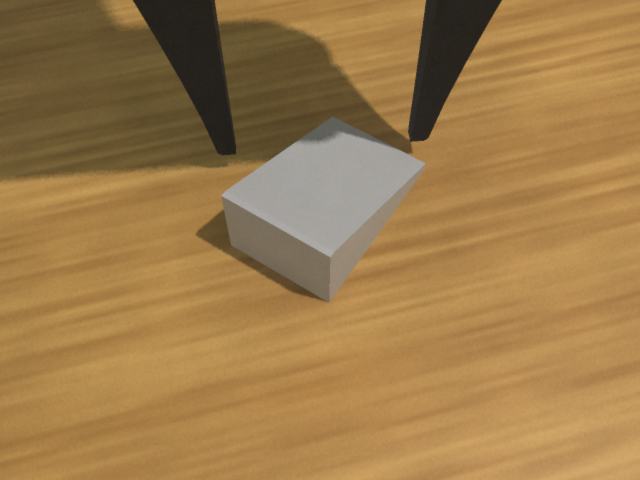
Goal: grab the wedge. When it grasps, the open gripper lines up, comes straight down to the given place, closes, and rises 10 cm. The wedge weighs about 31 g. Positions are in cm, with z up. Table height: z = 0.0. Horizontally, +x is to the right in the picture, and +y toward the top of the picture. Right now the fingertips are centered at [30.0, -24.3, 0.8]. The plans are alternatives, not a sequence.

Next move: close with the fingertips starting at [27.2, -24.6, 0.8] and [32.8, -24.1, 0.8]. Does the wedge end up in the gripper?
No

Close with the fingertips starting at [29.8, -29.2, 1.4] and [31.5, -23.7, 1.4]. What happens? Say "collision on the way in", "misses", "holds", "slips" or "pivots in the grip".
collision on the way in

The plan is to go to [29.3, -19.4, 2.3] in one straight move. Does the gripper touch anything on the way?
No

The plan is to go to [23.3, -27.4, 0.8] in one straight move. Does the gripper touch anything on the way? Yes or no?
Yes

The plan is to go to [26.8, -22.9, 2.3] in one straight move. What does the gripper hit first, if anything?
Nothing
